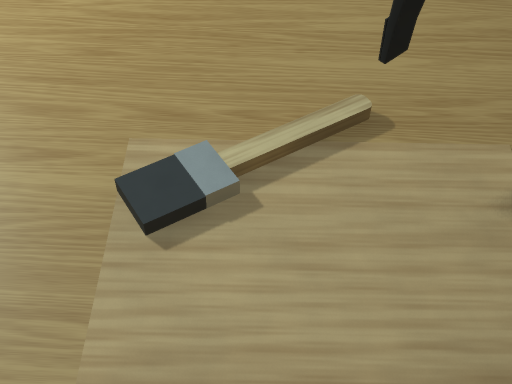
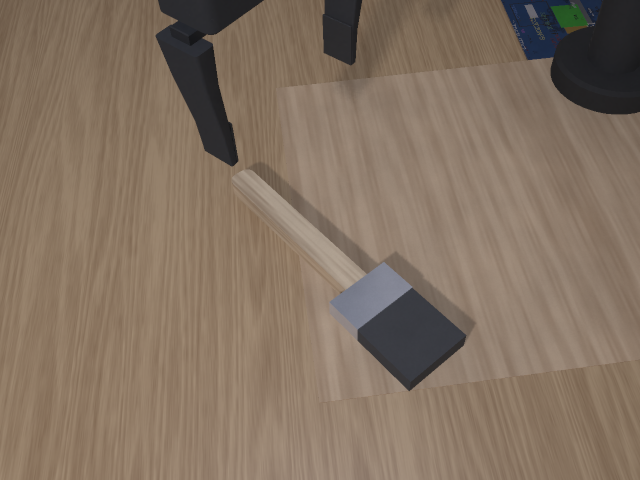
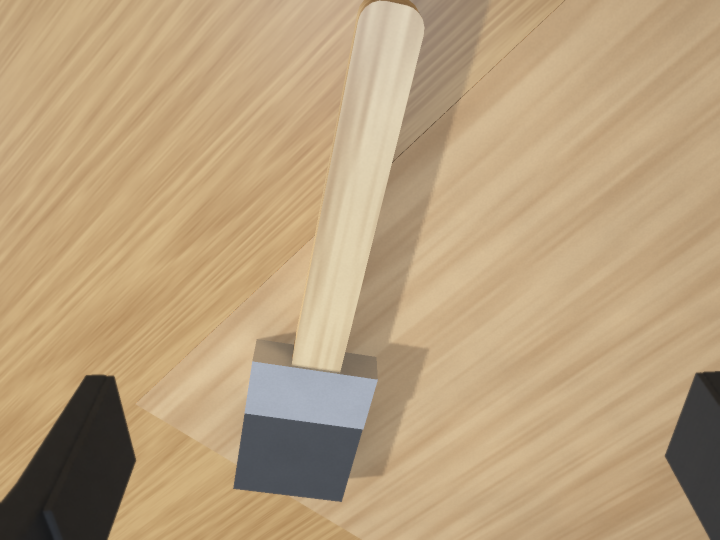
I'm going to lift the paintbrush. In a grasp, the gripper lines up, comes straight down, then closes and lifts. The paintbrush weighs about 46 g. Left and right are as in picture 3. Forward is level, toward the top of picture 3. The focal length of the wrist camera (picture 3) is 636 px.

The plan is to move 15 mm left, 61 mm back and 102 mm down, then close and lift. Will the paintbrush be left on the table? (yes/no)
no

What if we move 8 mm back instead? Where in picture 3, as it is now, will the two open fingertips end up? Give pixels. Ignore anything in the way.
[132, 450] and [665, 446]
